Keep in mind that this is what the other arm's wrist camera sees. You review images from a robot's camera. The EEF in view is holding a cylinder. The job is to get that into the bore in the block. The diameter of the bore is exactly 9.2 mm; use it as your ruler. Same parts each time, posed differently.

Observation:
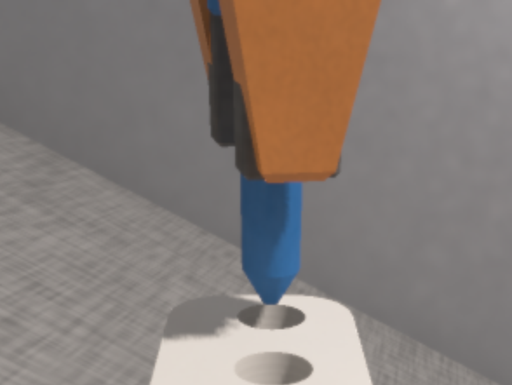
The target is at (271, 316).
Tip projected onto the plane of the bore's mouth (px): (270, 315)

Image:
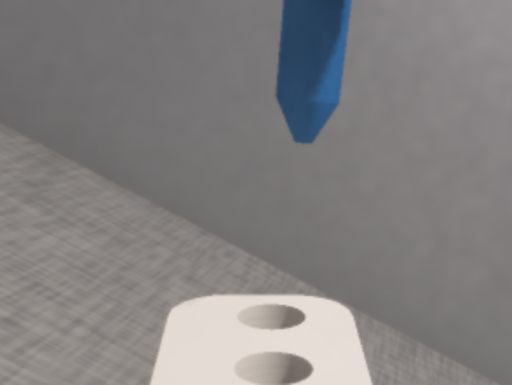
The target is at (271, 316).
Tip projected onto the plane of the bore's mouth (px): (298, 308)

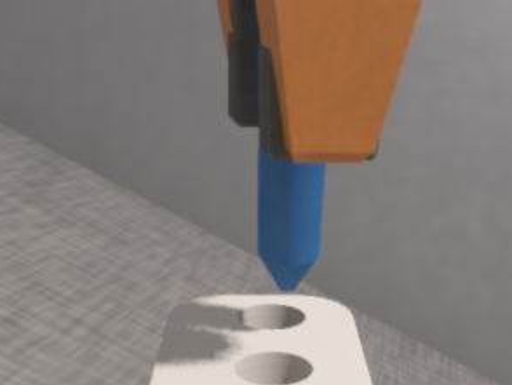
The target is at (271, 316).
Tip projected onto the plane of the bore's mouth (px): (286, 329)

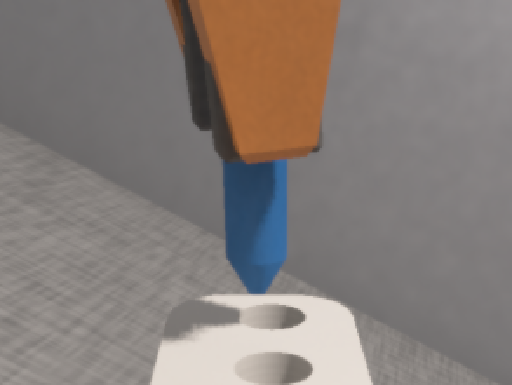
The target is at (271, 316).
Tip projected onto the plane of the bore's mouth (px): (257, 325)

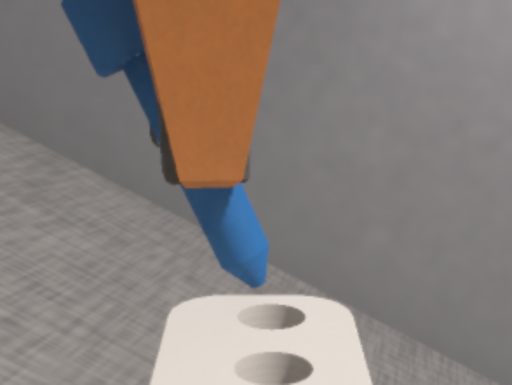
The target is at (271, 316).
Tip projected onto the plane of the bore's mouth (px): (259, 288)

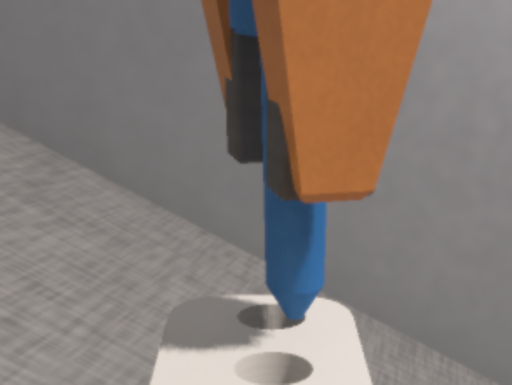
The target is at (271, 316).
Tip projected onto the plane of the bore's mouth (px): (294, 321)
